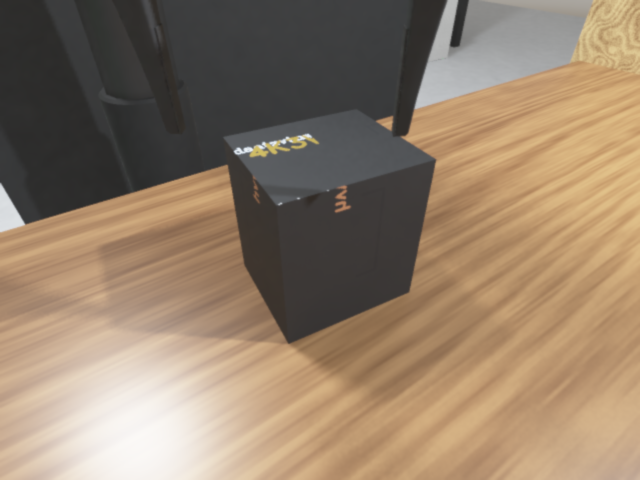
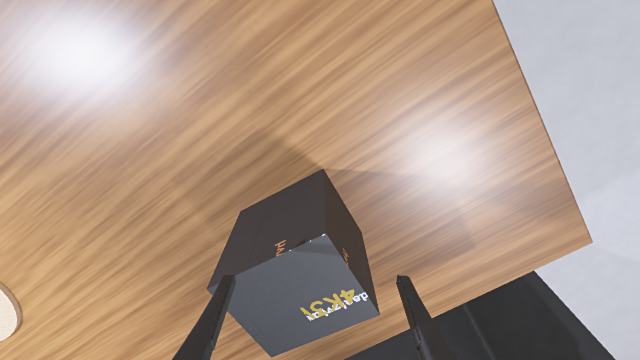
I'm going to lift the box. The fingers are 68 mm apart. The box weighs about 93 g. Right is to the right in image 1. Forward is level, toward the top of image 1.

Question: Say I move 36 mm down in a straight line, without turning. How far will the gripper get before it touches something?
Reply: All the way
